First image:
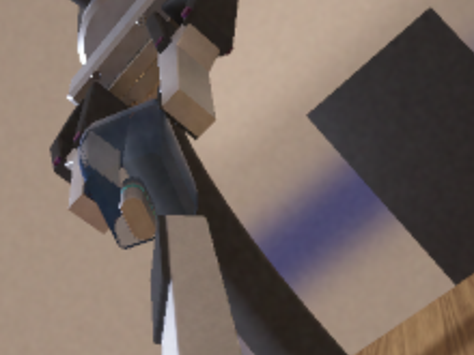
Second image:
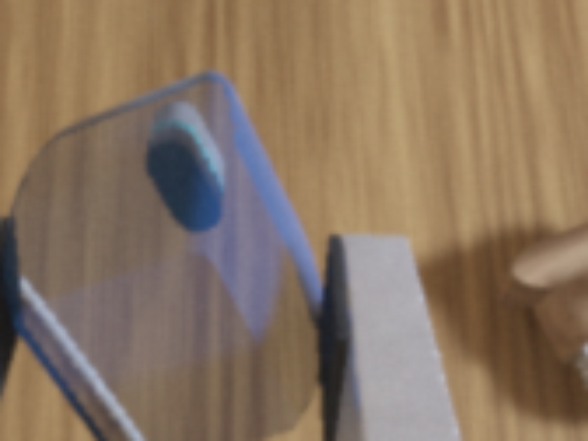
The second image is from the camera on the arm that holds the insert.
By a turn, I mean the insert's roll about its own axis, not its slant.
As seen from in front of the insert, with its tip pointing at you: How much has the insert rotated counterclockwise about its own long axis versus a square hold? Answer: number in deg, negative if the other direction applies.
-26.5
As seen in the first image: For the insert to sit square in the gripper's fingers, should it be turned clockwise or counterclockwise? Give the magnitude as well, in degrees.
counterclockwise, 26.5 degrees
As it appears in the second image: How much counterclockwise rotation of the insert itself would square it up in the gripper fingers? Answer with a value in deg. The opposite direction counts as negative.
-26.5
